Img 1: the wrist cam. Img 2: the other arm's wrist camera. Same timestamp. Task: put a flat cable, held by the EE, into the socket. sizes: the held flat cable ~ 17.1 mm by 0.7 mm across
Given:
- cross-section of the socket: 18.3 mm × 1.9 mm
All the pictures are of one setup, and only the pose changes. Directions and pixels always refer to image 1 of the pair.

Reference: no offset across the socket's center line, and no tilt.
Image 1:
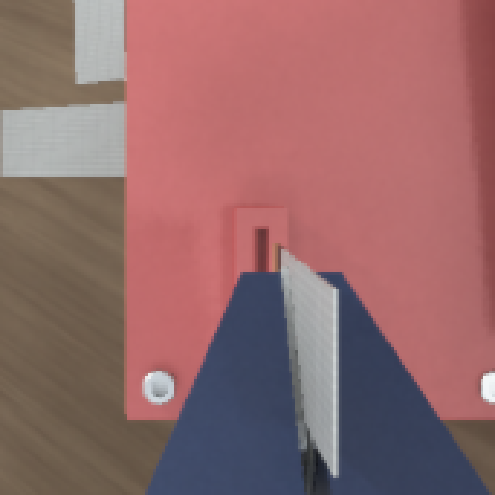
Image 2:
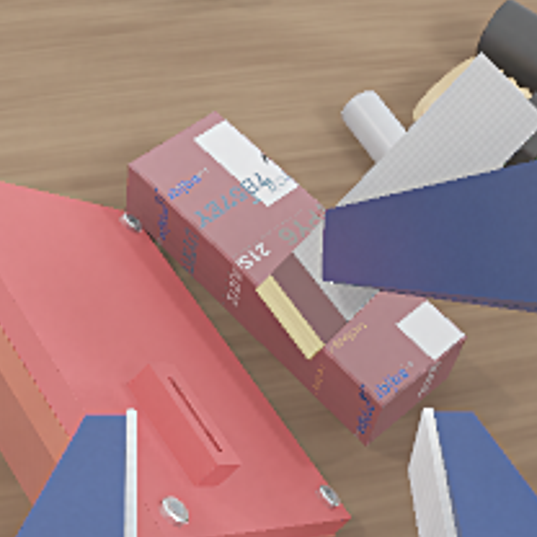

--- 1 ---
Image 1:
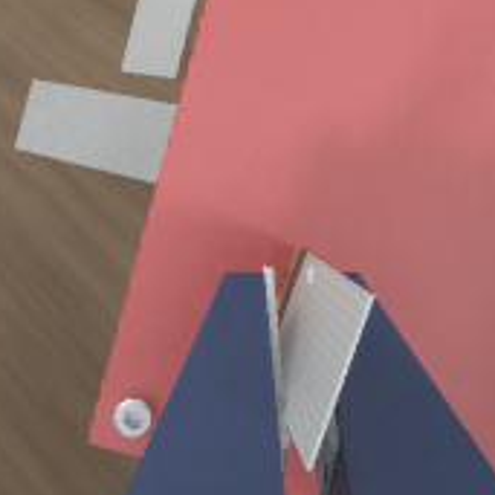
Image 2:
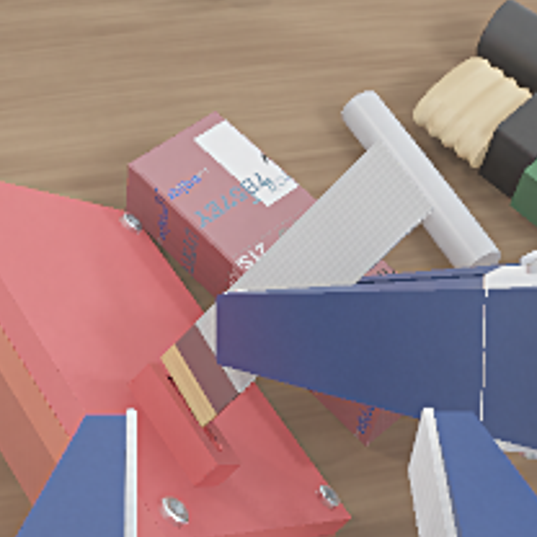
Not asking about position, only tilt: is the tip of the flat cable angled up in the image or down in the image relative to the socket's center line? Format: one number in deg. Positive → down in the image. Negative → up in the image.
-2
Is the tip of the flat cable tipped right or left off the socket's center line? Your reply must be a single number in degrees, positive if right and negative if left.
0
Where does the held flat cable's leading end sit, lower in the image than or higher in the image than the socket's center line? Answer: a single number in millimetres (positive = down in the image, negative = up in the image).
-4.5
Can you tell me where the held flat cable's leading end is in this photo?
(279, 303)
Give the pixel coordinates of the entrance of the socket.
(278, 334)

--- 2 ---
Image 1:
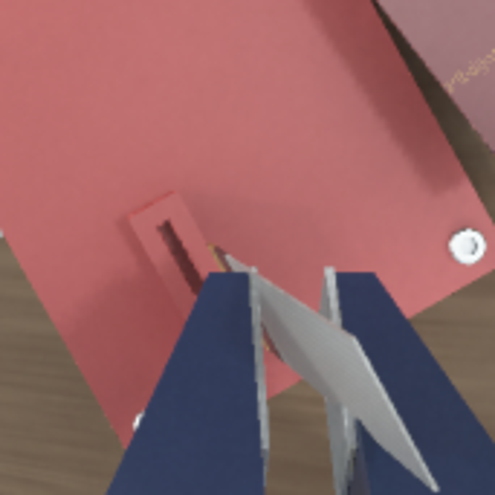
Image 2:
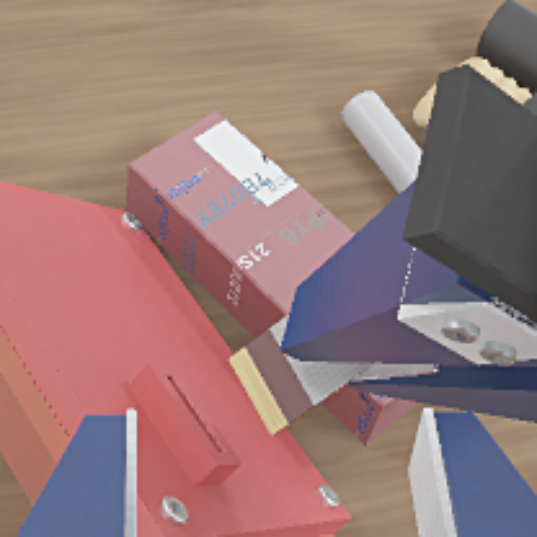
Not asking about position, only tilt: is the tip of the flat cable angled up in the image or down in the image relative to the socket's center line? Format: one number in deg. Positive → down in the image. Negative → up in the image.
-3
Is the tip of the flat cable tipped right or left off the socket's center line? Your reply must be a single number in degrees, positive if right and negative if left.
-8
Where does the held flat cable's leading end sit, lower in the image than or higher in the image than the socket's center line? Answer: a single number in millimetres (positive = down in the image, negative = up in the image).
1.3
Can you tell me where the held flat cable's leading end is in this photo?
(237, 294)
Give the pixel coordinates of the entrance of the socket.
(193, 277)

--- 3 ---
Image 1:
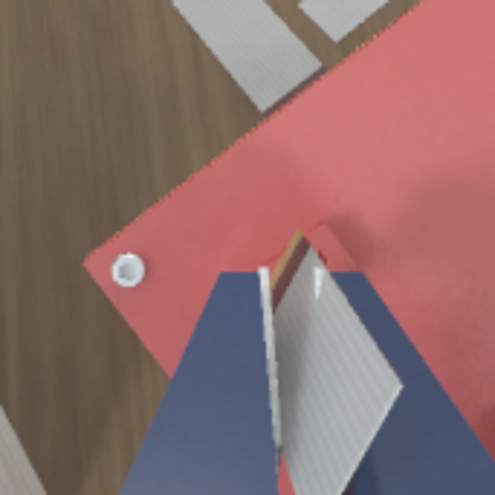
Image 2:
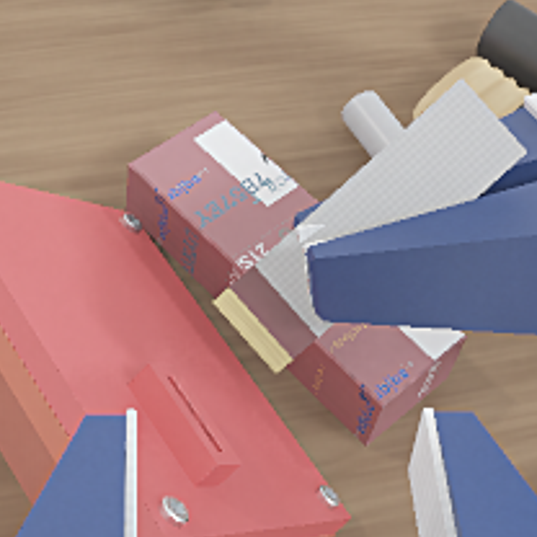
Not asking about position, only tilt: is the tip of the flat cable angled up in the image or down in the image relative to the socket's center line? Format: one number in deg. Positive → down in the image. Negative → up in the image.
-8
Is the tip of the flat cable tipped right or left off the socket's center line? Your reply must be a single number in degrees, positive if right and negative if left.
-6
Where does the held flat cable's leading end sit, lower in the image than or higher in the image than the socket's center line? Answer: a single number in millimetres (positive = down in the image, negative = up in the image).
-4.5
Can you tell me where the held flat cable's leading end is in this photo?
(271, 281)
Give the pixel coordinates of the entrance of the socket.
(278, 291)

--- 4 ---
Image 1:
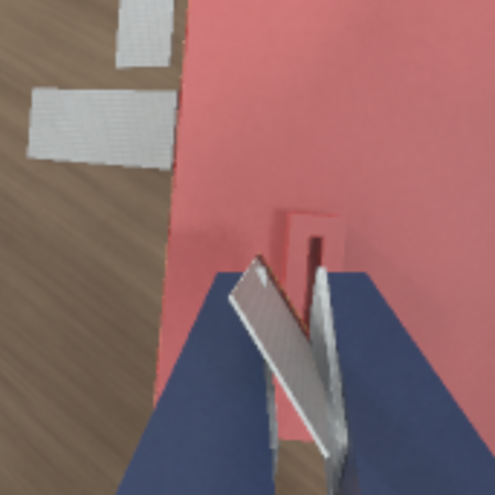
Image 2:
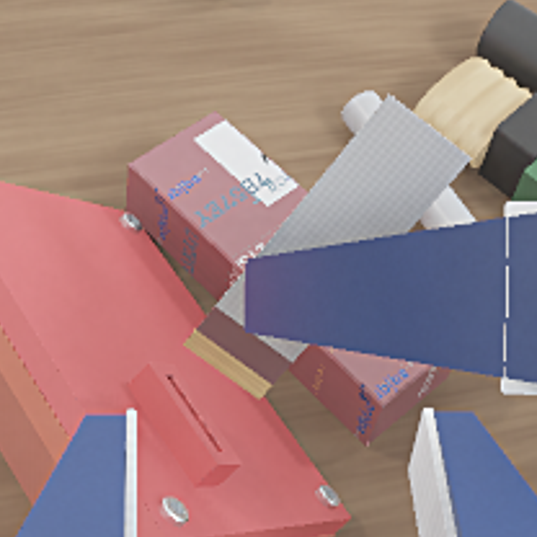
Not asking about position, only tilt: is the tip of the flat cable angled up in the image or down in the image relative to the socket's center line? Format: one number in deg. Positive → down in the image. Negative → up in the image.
1
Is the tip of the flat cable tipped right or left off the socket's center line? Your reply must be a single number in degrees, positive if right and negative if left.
7
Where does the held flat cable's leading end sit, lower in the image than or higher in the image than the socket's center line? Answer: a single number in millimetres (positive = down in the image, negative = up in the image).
-0.4
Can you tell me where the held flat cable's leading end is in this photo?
(290, 304)
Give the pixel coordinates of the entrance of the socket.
(312, 297)

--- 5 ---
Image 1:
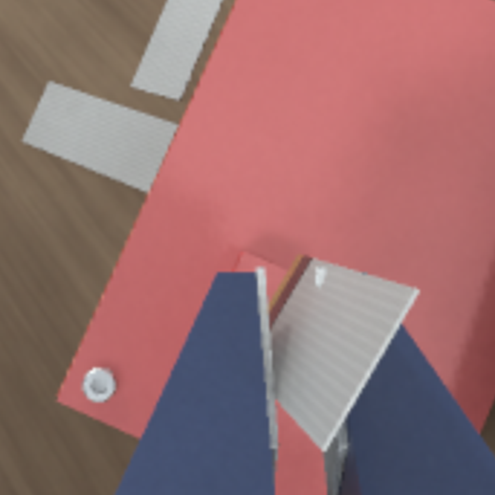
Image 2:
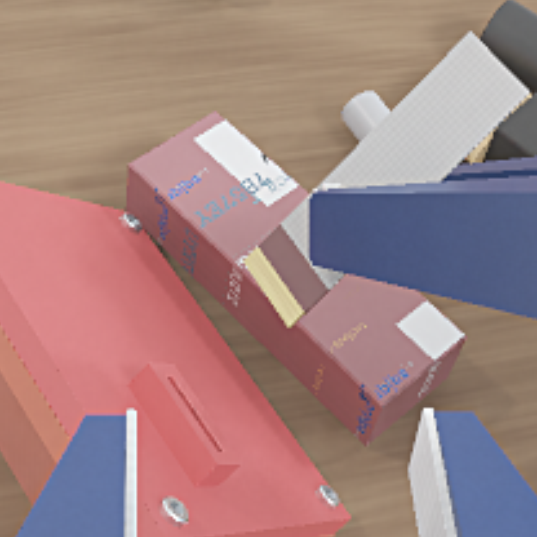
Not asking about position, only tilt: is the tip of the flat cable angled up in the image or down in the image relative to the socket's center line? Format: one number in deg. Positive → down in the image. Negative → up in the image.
-1
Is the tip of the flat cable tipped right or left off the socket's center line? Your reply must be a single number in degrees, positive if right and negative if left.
-3
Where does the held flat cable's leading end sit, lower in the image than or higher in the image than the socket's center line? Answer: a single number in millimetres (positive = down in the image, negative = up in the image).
-6.0
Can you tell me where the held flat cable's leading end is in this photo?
(269, 306)
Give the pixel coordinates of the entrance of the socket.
(236, 331)
